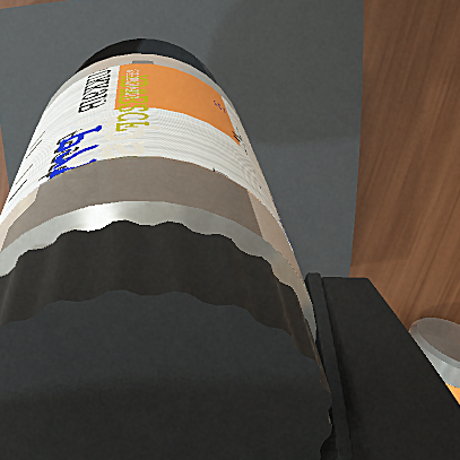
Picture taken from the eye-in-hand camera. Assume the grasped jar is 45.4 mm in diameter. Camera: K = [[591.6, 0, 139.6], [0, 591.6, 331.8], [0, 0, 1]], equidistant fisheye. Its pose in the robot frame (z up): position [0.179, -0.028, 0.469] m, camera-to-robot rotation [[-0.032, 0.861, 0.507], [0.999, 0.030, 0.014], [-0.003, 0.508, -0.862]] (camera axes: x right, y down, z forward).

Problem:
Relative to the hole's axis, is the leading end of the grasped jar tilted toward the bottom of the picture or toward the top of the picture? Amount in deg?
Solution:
10° up

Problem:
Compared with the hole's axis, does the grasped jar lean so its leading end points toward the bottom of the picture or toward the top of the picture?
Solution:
Up

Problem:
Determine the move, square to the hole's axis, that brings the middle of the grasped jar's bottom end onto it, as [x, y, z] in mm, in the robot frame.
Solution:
[1.1, 0.8, 0.0]

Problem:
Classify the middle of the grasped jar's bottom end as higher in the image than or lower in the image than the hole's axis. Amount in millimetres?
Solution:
1.1 mm higher

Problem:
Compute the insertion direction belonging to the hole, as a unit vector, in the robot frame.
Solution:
[0.00, 0.00, -1.00]

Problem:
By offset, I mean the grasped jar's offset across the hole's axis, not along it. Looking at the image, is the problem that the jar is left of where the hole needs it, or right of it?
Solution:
It's left of it.

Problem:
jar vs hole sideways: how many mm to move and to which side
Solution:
0.8 mm, right

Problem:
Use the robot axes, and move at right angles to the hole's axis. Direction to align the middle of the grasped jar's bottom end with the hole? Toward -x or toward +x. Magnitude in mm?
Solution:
1.1 mm +x

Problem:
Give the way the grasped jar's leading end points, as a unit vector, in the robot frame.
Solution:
[-0.18, -0.01, -0.98]

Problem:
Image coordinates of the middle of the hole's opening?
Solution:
(143, 119)

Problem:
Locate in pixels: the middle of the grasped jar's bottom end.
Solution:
(140, 151)

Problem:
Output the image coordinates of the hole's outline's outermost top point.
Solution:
(143, 38)

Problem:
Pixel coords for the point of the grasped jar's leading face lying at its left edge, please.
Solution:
(46, 152)

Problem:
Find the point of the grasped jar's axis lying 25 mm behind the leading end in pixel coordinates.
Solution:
(140, 204)

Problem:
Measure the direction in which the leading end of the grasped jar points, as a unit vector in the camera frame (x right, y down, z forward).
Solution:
[0.00, -0.65, 0.76]

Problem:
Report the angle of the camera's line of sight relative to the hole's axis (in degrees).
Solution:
10

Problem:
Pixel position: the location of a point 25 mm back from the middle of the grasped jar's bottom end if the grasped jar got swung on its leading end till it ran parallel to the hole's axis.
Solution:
(139, 182)

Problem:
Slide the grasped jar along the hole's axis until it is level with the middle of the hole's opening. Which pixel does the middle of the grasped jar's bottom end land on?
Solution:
(140, 116)
